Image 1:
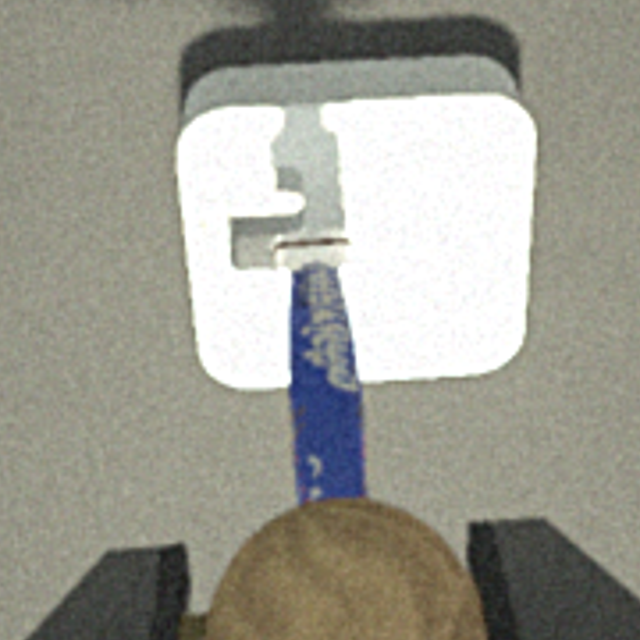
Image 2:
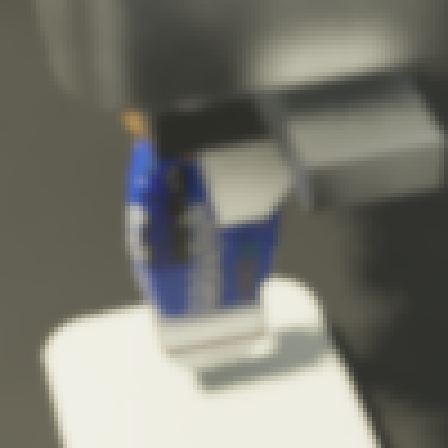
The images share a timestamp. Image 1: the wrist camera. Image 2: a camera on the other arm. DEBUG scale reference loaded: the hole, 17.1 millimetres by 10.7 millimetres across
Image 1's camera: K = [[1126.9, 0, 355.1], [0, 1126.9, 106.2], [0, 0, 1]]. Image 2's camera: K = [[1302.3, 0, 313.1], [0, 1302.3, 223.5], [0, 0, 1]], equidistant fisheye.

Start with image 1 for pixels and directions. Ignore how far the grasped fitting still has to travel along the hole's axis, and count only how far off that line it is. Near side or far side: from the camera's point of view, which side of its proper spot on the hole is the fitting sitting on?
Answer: Far side

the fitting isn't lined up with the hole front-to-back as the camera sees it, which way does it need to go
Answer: forward, toward the camera

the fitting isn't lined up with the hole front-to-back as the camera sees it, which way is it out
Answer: back, away from the camera

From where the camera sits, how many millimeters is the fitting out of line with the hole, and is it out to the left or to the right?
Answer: 6 mm, to the right
